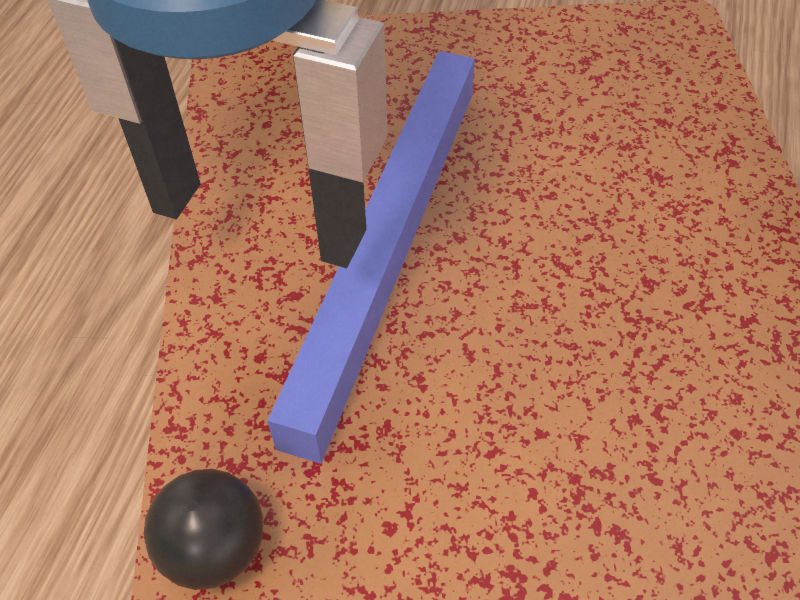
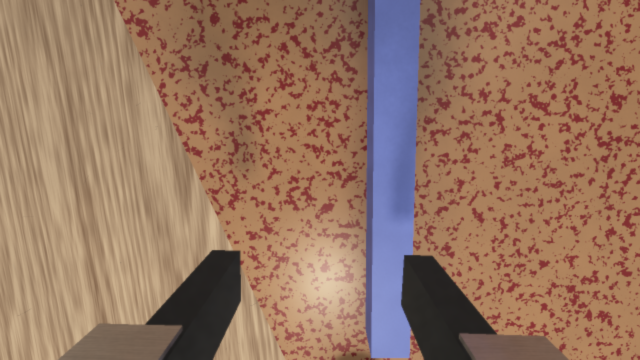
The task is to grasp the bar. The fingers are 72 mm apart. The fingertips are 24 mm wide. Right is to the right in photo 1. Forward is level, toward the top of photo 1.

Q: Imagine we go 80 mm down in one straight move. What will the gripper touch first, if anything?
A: The bar
